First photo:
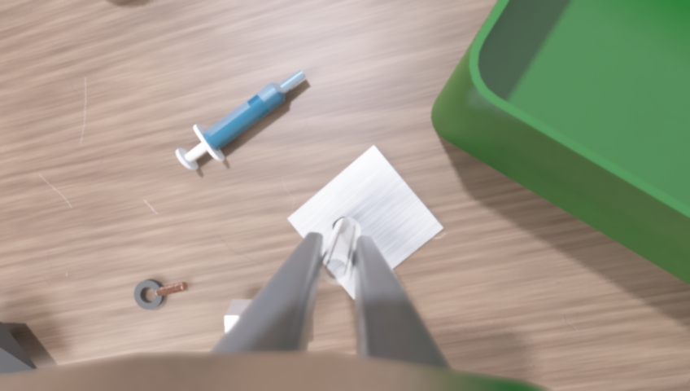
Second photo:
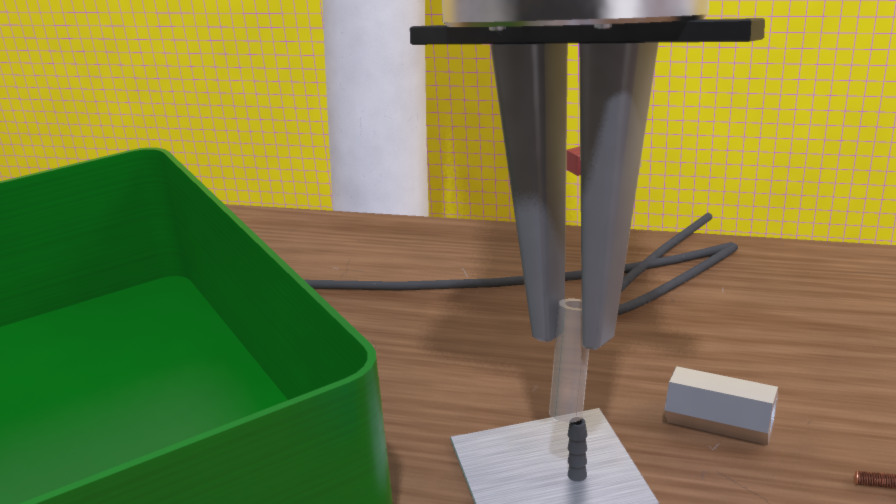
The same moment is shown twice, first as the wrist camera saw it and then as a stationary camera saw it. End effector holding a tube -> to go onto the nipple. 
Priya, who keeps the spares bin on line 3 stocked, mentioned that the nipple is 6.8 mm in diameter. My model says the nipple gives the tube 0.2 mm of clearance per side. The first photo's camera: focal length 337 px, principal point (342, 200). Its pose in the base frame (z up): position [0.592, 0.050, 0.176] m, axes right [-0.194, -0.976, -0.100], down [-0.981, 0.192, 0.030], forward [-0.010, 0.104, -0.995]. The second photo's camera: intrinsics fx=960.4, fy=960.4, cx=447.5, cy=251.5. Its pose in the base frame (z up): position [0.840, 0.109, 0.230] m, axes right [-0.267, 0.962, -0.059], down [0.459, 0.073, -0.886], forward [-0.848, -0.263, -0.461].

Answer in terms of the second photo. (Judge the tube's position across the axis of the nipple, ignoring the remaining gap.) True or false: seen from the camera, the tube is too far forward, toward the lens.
False
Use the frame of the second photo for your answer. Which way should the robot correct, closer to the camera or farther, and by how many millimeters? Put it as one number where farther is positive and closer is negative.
-2 mm
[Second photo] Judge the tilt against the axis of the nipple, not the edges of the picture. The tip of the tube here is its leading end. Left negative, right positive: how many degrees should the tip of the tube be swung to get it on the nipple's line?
5°
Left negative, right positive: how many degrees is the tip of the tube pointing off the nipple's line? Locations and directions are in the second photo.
-5°
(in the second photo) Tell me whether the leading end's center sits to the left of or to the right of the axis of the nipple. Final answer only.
Left
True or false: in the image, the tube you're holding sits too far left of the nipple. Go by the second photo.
True
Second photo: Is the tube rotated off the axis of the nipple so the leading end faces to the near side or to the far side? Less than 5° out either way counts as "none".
Near side
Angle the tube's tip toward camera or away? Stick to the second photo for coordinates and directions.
away
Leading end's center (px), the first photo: (347, 229)
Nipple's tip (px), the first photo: (338, 228)
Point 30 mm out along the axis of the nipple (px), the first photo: (328, 237)
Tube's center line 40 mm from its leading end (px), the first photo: (336, 268)
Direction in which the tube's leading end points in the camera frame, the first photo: [0.11, -0.24, 0.96]
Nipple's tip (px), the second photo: (577, 421)
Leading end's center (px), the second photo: (565, 415)
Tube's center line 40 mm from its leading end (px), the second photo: (576, 305)
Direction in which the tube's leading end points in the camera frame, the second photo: [-0.05, 0.96, 0.29]
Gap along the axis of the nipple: 1 mm
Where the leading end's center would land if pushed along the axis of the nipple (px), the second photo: (565, 418)
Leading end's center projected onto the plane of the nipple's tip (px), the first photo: (347, 229)
